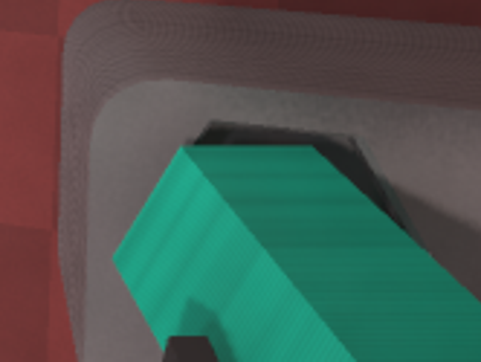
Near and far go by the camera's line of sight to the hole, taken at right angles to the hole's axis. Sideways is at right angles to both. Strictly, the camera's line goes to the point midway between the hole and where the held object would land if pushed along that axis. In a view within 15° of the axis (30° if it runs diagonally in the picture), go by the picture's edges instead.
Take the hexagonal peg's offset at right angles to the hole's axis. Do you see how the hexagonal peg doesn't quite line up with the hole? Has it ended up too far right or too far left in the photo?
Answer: It's ended up too far left.
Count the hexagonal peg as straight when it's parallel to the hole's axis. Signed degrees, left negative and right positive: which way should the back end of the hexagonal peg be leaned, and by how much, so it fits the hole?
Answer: -10°
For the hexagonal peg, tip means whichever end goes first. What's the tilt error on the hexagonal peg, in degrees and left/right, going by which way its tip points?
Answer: 10° left
